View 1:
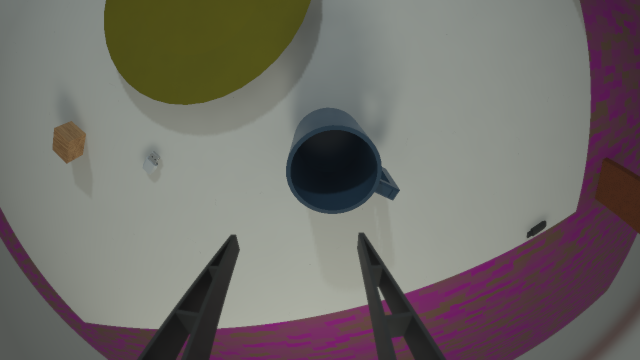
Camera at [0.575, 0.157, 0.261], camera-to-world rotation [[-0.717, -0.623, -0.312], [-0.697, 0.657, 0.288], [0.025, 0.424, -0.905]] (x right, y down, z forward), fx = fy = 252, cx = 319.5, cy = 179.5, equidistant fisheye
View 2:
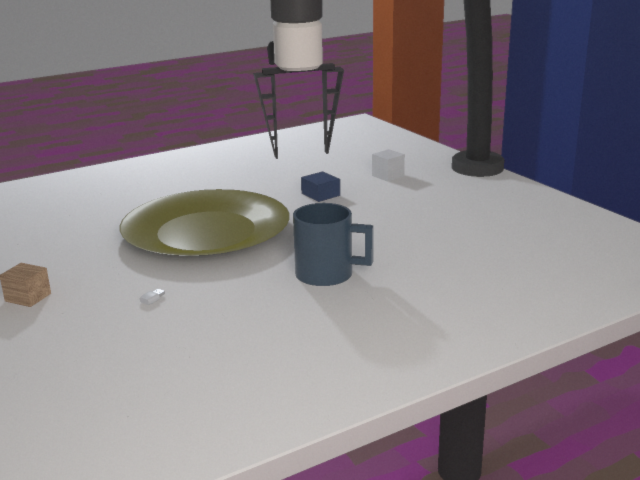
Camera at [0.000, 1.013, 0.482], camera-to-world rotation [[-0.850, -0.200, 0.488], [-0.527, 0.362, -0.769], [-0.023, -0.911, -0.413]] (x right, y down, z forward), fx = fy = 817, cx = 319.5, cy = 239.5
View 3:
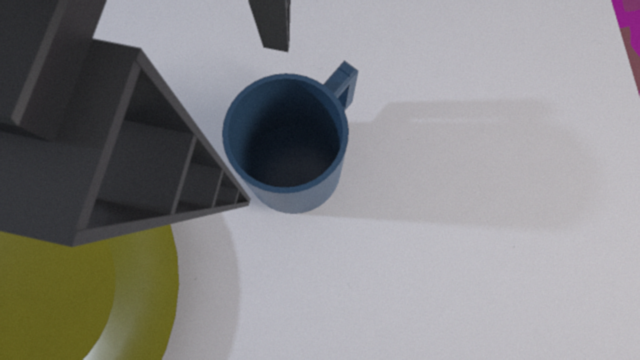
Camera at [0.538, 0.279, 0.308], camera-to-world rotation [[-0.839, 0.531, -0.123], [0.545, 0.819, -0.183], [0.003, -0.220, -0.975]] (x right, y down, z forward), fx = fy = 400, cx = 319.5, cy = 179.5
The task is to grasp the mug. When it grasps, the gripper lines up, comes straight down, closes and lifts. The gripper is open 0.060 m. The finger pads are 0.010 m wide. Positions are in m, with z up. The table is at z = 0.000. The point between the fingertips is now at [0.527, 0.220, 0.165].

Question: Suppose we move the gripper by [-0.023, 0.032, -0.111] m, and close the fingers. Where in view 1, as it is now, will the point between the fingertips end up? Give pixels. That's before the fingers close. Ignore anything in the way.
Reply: [298, 200]

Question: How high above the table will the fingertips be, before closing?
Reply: 0.055 m

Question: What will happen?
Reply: A finger hits the mug on the way in.

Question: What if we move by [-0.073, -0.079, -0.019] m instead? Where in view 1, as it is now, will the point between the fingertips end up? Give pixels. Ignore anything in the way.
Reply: [471, 206]

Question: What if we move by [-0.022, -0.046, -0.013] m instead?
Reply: [390, 197]

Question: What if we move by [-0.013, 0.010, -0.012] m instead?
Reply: [303, 251]

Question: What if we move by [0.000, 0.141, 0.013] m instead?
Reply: [181, 343]

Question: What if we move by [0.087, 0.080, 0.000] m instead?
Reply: [111, 226]

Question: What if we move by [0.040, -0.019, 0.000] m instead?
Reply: [254, 164]

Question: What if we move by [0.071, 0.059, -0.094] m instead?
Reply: [198, 163]

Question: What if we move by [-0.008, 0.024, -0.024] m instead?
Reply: [283, 246]
